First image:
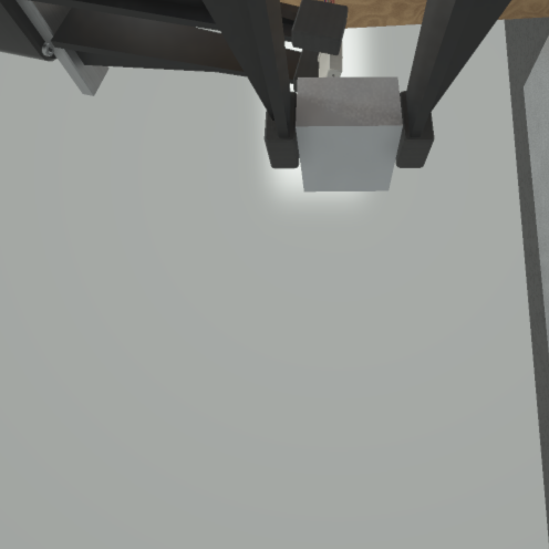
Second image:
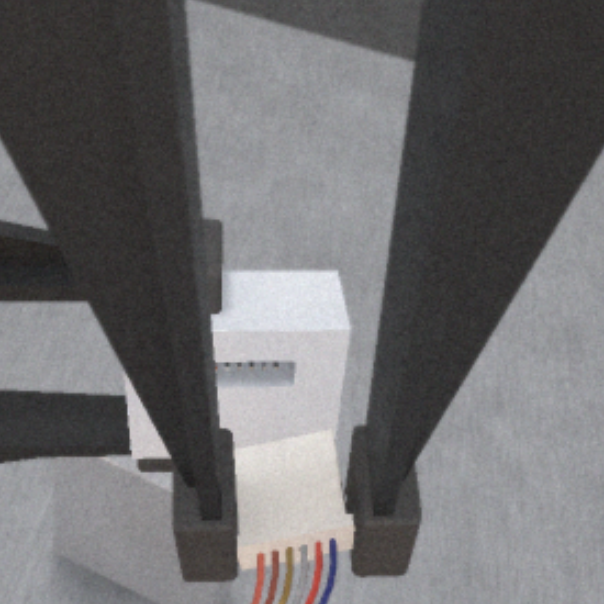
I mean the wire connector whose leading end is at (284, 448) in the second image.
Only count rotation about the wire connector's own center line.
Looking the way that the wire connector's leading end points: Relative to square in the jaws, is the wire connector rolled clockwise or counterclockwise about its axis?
Counterclockwise
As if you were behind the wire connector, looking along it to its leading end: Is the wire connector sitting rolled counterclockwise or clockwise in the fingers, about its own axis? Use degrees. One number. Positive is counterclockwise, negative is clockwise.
+12
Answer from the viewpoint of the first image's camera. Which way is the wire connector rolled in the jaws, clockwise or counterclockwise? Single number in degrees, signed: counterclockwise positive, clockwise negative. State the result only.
-12
